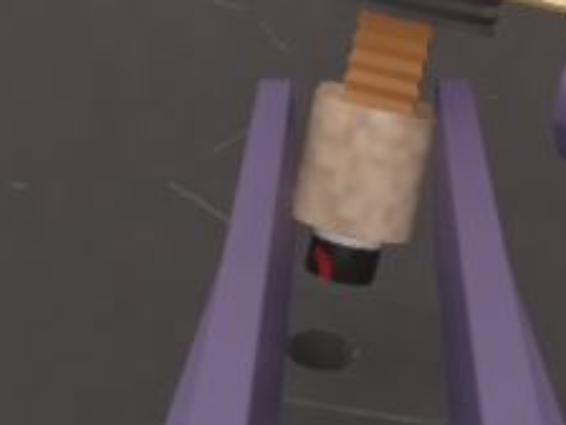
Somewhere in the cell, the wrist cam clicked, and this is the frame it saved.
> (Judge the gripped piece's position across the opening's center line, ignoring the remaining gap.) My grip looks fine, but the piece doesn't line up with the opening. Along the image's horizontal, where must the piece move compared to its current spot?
To the left of it.
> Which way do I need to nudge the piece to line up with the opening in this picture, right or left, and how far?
Left, 1.0 mm
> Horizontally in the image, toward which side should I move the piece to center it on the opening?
The left.
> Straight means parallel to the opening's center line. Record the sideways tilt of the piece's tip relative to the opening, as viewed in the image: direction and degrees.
Left, 6°
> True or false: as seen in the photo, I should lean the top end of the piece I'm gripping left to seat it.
True
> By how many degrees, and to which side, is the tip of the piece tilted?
6° to the left
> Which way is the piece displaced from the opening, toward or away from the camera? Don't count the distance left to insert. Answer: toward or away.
toward
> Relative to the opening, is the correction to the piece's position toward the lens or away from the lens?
Away from the lens
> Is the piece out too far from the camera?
No
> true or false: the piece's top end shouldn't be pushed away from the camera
true
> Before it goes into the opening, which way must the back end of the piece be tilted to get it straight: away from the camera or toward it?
The back end must be tilted 19° toward the camera.
